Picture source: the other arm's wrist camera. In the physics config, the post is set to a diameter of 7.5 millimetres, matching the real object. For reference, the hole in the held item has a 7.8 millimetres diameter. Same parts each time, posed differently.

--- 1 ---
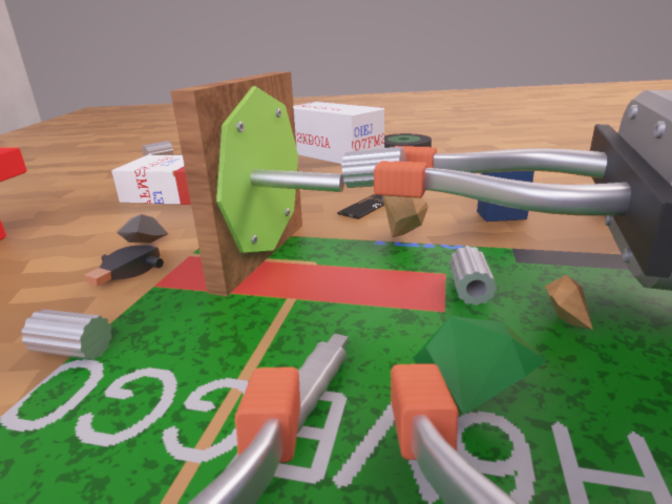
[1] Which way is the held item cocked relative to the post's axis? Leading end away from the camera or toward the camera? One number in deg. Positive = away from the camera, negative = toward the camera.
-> 2
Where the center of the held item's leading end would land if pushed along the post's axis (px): [345, 170]
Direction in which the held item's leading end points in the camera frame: [-0.94, 0.01, 0.35]

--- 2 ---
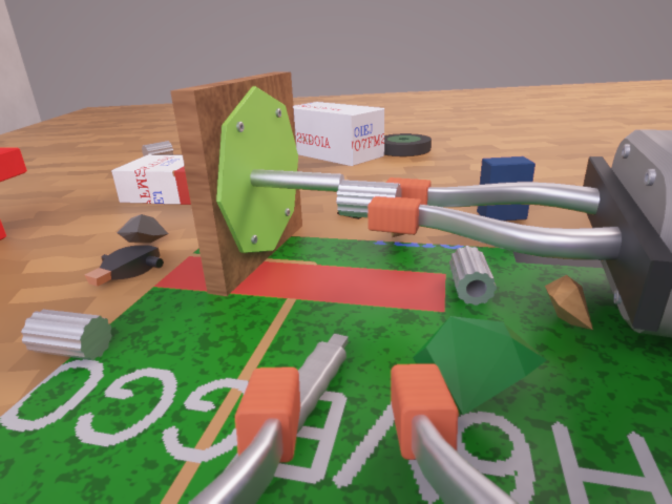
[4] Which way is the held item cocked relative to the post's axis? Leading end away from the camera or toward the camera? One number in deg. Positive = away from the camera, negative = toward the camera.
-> 0
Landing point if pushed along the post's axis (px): [342, 197]
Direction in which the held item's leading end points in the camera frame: [-0.95, -0.10, 0.31]

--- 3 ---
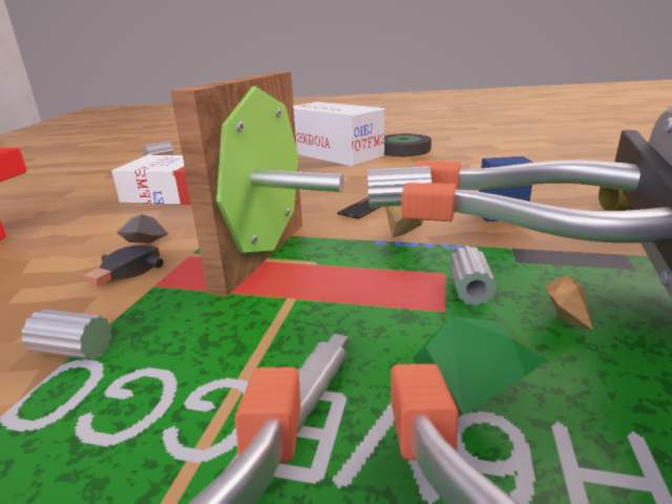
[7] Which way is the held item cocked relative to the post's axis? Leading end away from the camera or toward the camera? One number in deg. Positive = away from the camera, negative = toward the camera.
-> -14
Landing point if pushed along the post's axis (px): [337, 186]
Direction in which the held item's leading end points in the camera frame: [-1.00, 0.04, 0.09]

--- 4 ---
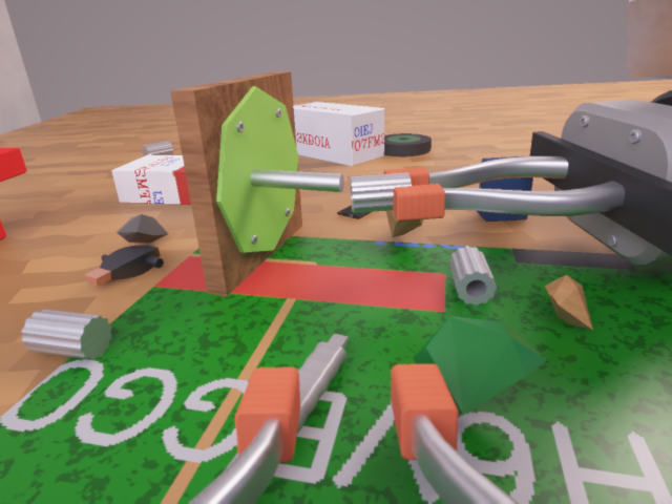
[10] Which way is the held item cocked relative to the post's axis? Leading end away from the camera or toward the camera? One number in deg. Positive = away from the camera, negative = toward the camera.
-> -20
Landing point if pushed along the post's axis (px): [341, 194]
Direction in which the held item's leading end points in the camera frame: [-1.00, 0.08, -0.02]

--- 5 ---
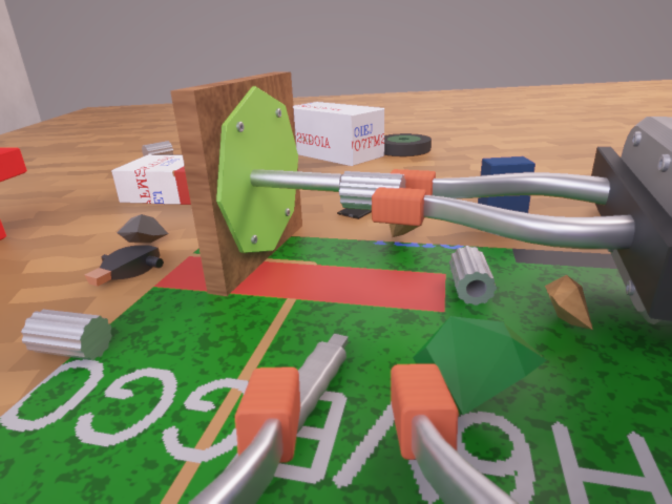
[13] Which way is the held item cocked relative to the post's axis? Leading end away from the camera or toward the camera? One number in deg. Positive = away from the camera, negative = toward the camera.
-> 0
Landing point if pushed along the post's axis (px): [340, 189]
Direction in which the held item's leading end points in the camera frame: [-0.95, -0.10, 0.31]

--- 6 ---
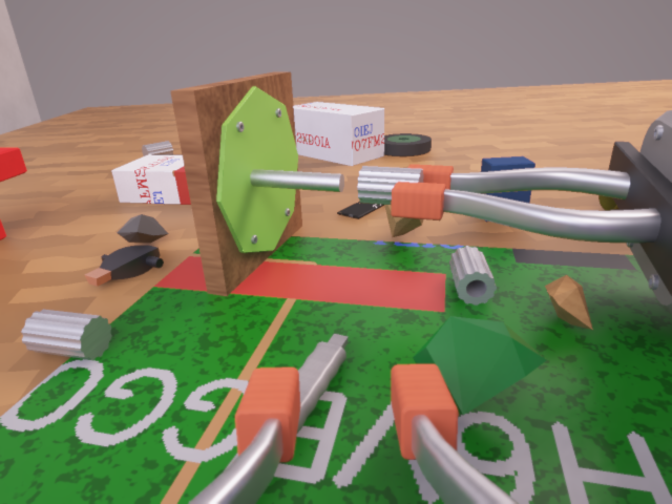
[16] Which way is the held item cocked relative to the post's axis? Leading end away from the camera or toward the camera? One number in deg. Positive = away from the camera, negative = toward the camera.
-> 0
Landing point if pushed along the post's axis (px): [341, 183]
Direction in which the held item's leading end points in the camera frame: [-0.95, -0.10, 0.31]

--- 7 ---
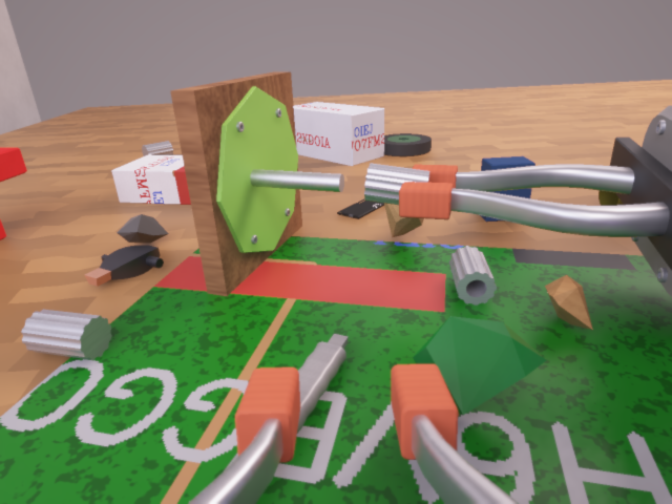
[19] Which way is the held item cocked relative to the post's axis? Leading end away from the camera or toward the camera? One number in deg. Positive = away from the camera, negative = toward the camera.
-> -7
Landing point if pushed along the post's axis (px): [341, 180]
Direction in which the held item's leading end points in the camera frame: [-0.97, -0.17, 0.18]

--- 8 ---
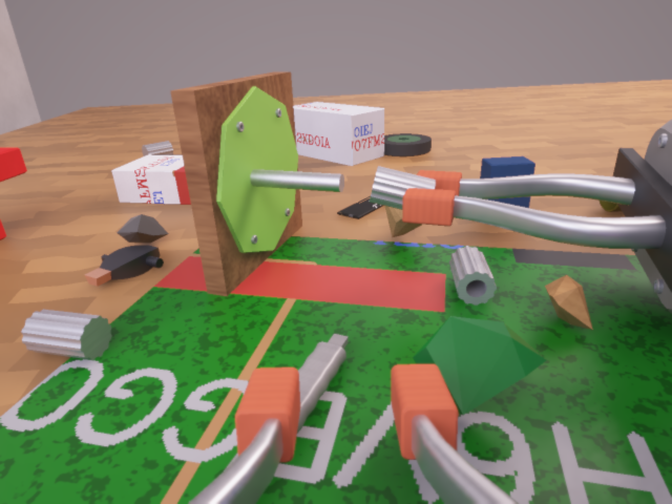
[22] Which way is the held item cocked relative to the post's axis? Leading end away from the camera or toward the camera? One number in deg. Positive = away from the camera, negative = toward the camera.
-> -14
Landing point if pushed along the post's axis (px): [342, 182]
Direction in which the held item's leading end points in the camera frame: [-0.97, -0.24, 0.04]
